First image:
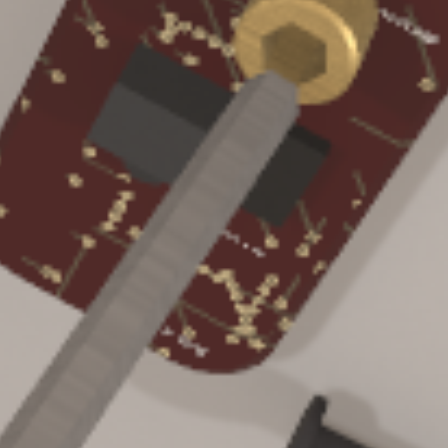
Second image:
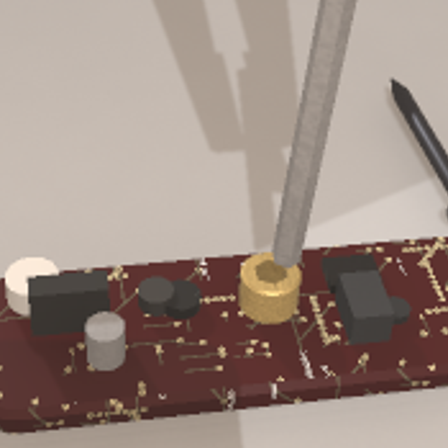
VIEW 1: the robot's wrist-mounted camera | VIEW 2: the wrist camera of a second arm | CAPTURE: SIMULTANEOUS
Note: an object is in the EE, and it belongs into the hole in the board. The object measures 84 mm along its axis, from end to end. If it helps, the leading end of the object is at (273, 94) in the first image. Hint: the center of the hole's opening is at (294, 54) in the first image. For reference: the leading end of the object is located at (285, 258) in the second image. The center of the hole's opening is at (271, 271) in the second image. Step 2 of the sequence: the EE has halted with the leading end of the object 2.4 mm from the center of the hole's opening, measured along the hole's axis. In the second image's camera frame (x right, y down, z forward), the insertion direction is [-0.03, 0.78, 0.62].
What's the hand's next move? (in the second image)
Swing the object's rear end 4 degrees left and 4 degrees farther from the camera, pivoting on its tip. Move the object 2 mm left and 1 mm closer to the camera. Then guide it straight in.
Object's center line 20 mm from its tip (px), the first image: (158, 266)
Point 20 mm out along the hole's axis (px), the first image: (211, 228)
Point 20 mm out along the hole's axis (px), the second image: (281, 162)
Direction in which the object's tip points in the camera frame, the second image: [-0.08, 0.73, 0.68]
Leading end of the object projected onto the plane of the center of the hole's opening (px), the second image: (284, 270)
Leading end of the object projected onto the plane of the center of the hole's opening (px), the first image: (282, 75)
